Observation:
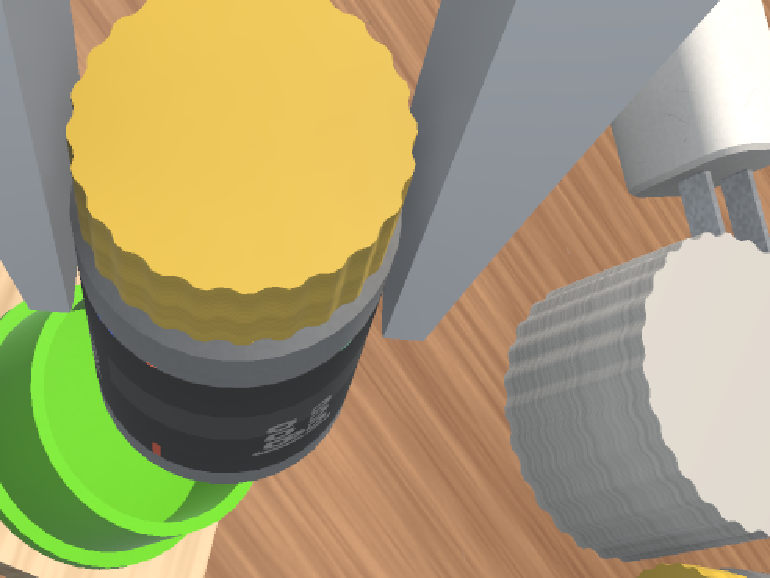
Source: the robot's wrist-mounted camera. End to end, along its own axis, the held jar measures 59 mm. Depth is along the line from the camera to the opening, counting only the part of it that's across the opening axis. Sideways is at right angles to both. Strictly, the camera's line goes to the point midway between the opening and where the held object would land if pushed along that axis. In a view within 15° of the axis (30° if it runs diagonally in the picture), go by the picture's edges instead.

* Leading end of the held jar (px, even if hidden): [223, 366]
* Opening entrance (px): [155, 400]
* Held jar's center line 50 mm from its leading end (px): [238, 181]
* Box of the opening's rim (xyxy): [44, 281, 256, 522]
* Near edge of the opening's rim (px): [56, 443]
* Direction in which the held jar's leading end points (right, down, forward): [-0.03, 0.29, 0.96]
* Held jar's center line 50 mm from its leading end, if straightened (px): [521, 235]
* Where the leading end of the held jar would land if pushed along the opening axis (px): [155, 396]
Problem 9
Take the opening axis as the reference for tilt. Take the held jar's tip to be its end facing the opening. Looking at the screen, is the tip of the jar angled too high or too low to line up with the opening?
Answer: Too low
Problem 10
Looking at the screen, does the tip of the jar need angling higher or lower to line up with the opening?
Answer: Higher
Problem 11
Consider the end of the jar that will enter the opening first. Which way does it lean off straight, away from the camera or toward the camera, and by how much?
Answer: Away from the camera, 27°
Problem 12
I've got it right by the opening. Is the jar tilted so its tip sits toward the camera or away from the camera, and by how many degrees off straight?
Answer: Tip away from the camera, 27°
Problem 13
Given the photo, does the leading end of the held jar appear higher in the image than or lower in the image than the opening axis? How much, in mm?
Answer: Higher, 0.4 mm
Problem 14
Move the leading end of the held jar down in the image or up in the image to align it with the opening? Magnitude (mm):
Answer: Down, 0.4 mm
